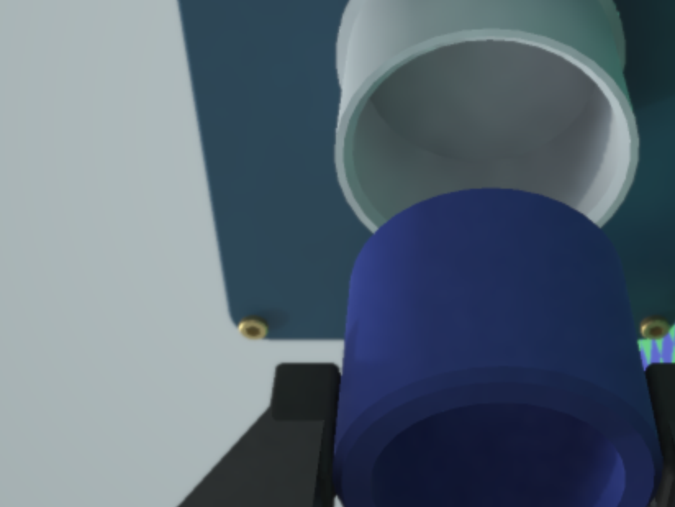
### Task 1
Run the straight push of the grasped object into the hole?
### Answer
Yes. It's lined up and straight, so push it straight in.
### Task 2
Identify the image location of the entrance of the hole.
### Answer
[486, 160]
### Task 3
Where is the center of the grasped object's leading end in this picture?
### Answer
[486, 294]
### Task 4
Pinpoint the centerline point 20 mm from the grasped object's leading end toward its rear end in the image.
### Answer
[493, 414]
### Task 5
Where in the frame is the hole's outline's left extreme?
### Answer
[353, 167]
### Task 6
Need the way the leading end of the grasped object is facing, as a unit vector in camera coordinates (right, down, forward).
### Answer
[0.00, -0.58, 0.81]
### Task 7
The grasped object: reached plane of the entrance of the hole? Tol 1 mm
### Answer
No
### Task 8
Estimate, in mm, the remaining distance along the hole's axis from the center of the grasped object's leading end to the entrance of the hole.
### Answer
28.9 mm
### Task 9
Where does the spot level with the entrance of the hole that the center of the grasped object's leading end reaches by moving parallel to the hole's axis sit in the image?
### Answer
[479, 163]
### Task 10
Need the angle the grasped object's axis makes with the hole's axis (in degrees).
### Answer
0
